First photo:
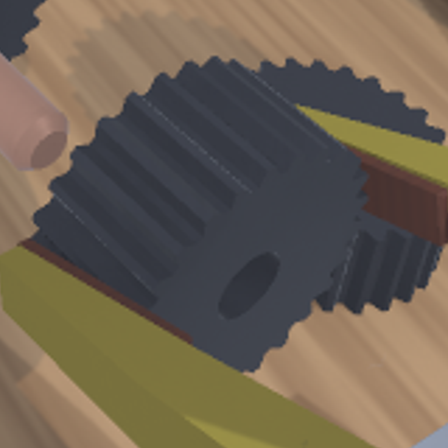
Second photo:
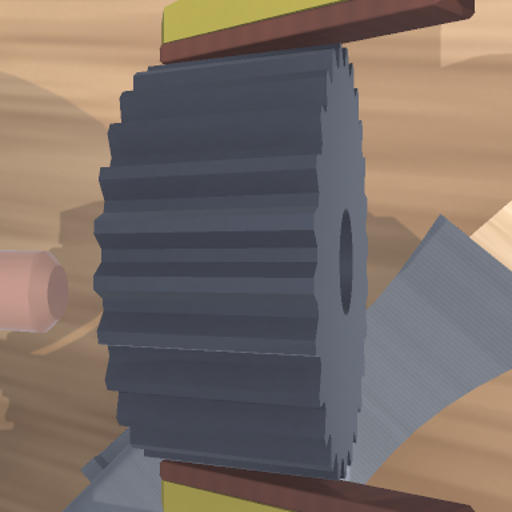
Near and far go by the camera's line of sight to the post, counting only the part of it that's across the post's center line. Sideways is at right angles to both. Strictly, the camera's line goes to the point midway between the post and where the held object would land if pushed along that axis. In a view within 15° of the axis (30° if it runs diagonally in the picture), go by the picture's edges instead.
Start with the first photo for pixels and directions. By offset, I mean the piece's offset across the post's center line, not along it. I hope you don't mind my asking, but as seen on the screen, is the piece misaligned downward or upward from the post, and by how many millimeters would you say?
Upward, 5 mm
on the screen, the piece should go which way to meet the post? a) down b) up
a
